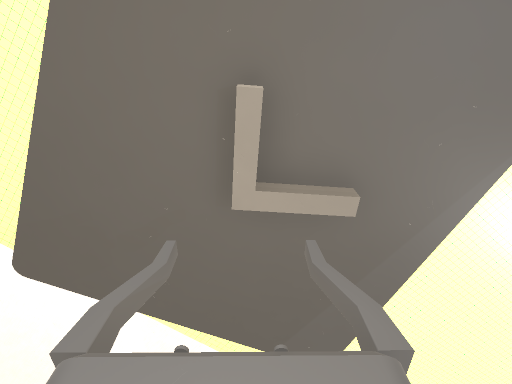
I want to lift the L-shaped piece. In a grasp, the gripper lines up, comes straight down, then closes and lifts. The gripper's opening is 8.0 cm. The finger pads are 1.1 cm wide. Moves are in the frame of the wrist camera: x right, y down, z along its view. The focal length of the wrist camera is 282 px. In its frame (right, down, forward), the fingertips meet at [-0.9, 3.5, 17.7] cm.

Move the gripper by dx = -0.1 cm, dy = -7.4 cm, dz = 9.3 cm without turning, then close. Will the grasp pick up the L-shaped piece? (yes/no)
yes

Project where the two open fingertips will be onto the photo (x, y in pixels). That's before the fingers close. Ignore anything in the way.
[203, 150] and [287, 150]

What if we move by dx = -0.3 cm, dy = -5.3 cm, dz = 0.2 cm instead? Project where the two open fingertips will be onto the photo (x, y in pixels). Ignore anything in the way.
[173, 162] and [300, 162]

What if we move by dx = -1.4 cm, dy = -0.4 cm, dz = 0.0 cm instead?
[154, 242] and [282, 241]

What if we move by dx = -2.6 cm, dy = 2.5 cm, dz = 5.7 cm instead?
[164, 264] and [261, 263]

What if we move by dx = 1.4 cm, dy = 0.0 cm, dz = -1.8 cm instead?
[193, 254] and [335, 253]
